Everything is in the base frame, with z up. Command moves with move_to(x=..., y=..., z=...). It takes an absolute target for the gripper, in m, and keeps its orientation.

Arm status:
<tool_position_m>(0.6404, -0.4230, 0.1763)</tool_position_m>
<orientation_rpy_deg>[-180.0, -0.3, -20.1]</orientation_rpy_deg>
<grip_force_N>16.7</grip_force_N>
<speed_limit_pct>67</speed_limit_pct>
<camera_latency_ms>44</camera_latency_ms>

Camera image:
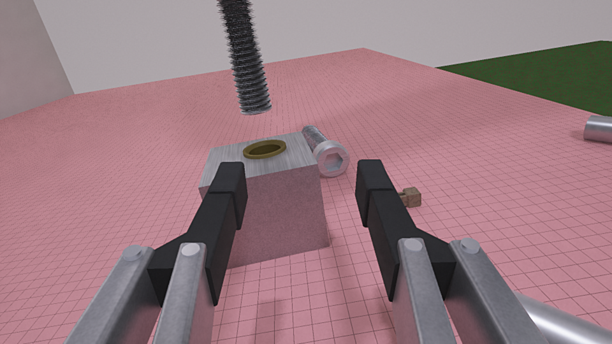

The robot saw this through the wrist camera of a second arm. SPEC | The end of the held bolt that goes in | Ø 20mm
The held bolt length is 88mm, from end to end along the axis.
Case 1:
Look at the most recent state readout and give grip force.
16.7 N

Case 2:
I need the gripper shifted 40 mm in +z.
move_to(x=0.6404, y=-0.4230, z=0.2163)
